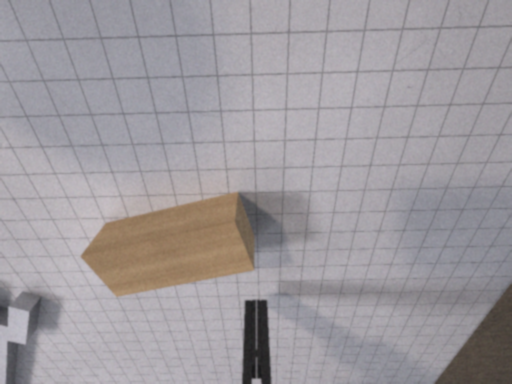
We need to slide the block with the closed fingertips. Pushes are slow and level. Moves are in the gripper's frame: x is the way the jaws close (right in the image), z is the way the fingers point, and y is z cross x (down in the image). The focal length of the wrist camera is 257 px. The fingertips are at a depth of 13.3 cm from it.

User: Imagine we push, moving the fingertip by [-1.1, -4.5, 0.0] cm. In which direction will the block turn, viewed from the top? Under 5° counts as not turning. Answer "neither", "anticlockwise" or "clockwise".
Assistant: anticlockwise
